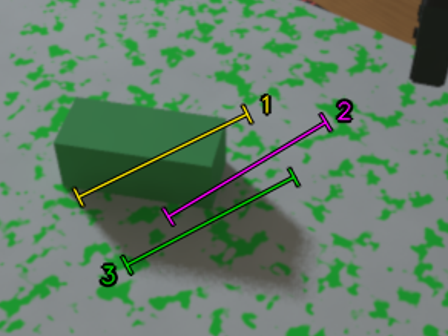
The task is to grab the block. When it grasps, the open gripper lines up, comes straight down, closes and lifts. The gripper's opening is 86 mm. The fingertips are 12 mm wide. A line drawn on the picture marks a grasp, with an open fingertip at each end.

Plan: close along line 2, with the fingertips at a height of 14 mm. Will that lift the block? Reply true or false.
false
